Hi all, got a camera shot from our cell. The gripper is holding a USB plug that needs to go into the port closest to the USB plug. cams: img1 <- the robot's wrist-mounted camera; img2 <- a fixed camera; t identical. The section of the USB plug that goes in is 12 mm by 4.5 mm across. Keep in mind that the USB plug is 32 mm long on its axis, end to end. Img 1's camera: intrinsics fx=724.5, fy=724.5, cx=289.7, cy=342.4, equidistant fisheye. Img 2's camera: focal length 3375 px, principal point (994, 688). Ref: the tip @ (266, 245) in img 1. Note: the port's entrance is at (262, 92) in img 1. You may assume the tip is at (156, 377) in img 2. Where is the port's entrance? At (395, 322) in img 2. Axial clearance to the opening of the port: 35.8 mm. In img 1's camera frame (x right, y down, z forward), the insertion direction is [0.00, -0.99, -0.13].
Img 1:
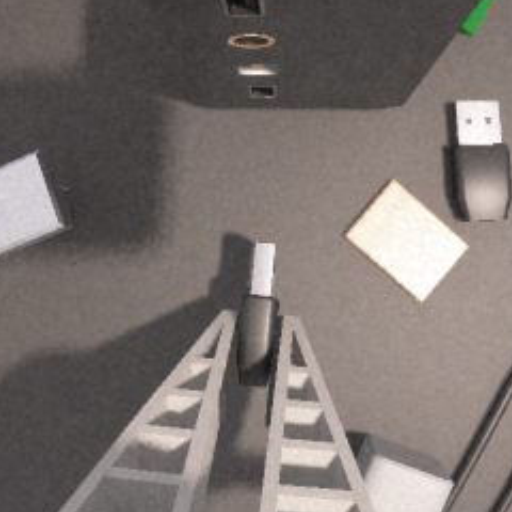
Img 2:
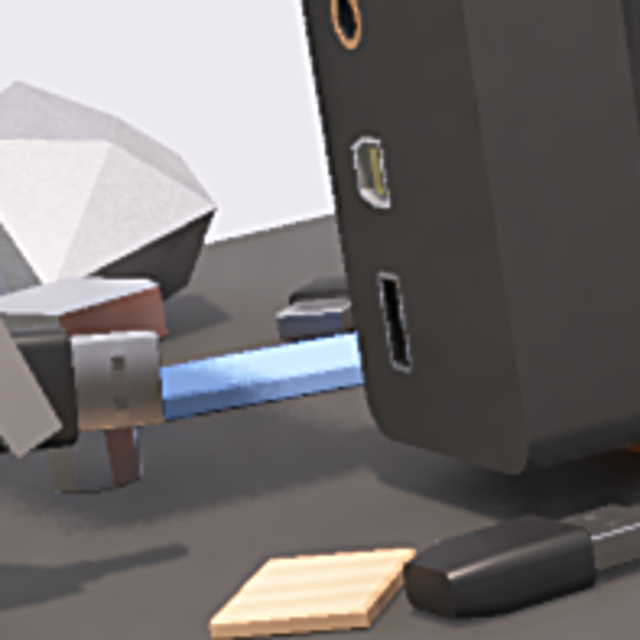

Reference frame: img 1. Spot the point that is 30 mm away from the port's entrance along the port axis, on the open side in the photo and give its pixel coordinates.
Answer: (261, 220)
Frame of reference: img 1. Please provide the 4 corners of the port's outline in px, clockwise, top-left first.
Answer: (250, 86), (272, 86), (273, 97), (253, 97)
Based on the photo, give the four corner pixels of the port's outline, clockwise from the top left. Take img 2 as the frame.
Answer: (380, 276), (396, 279), (410, 367), (394, 363)
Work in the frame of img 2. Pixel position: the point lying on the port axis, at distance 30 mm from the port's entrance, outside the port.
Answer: (194, 367)
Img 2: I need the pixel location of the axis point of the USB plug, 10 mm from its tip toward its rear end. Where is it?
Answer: (82, 384)
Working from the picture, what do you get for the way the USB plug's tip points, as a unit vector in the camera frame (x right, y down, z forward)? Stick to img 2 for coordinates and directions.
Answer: [0.85, -0.14, 0.50]
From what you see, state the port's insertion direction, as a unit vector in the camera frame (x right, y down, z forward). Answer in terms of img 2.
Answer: [0.80, -0.26, 0.54]
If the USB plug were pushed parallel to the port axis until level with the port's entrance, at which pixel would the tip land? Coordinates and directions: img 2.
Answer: (398, 322)
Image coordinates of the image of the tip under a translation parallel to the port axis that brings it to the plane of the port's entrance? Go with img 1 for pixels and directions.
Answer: (267, 91)
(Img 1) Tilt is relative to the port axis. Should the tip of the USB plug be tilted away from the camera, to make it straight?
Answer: No
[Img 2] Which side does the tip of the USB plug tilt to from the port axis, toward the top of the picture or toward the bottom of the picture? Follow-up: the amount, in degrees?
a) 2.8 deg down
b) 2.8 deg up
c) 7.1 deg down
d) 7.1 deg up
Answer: c
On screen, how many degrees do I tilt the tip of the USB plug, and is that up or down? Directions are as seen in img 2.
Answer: 7.1°, up
